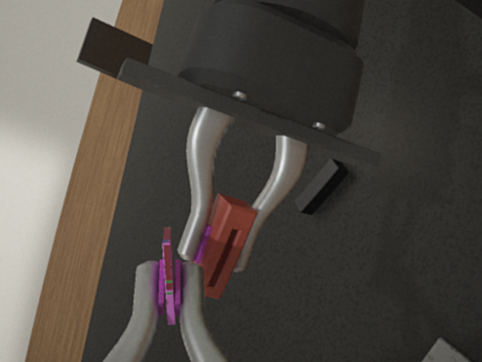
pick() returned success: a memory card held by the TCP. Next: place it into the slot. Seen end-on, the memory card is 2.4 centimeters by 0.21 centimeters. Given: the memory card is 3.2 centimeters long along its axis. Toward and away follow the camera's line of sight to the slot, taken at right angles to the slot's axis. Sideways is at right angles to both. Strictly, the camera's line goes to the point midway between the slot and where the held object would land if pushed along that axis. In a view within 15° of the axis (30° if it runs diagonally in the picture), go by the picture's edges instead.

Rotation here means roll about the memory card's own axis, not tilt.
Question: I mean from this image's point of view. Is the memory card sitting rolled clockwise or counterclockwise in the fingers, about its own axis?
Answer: counterclockwise

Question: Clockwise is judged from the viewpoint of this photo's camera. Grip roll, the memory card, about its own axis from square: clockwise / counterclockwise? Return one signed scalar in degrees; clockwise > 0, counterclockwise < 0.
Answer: -5

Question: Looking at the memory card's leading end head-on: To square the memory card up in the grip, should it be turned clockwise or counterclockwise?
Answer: counterclockwise
